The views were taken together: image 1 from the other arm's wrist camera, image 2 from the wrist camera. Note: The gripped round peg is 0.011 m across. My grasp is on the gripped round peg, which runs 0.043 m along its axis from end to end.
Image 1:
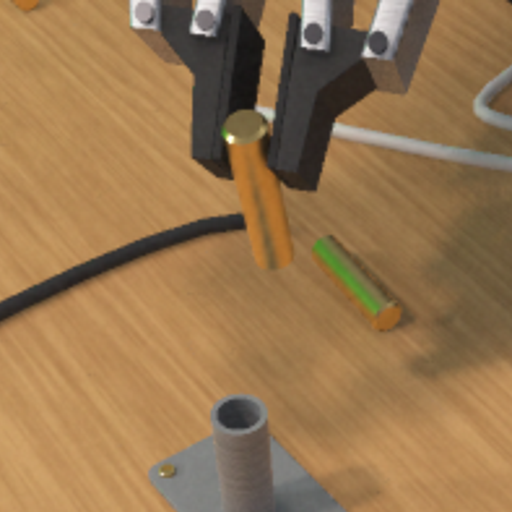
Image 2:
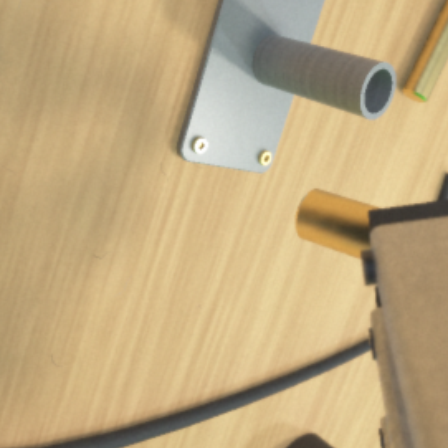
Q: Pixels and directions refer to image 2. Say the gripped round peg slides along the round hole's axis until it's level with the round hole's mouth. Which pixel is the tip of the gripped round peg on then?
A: (256, 188)
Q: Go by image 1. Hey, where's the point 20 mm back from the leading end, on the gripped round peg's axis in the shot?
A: (262, 200)
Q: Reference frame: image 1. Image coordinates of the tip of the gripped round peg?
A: (275, 257)
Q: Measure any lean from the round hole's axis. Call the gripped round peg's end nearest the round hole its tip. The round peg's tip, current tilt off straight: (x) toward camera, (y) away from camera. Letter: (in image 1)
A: y
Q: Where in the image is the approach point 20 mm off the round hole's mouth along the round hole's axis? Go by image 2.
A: (446, 111)
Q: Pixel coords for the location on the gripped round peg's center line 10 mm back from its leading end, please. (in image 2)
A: (348, 226)
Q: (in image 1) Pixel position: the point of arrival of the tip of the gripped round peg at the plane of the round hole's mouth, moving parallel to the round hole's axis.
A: (278, 303)
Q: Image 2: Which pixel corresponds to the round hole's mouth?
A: (378, 91)
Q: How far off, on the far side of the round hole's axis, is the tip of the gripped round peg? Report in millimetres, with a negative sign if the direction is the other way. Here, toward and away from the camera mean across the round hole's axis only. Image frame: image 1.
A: 42.8
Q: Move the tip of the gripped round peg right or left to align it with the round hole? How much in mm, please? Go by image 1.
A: 13.0 mm left
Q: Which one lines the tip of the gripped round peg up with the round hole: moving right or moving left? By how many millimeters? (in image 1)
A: 13.0 mm left
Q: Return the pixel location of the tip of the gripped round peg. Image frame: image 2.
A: (305, 212)
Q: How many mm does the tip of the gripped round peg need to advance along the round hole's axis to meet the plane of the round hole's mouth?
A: 15.1 mm
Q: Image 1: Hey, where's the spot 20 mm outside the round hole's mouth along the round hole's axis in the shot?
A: (232, 353)
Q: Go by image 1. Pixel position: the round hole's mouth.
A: (238, 413)
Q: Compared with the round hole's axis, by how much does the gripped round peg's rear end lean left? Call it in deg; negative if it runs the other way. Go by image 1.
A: 7
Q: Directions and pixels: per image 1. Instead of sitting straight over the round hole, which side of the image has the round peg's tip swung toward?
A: Right
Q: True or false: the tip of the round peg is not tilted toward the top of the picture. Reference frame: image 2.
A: True
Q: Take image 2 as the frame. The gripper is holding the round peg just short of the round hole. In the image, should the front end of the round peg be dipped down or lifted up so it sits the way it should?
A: up
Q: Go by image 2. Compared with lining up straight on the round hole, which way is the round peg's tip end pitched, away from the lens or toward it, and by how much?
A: Toward the lens, 11°
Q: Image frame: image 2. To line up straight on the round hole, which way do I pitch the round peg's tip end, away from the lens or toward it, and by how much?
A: Away from the lens, 11°
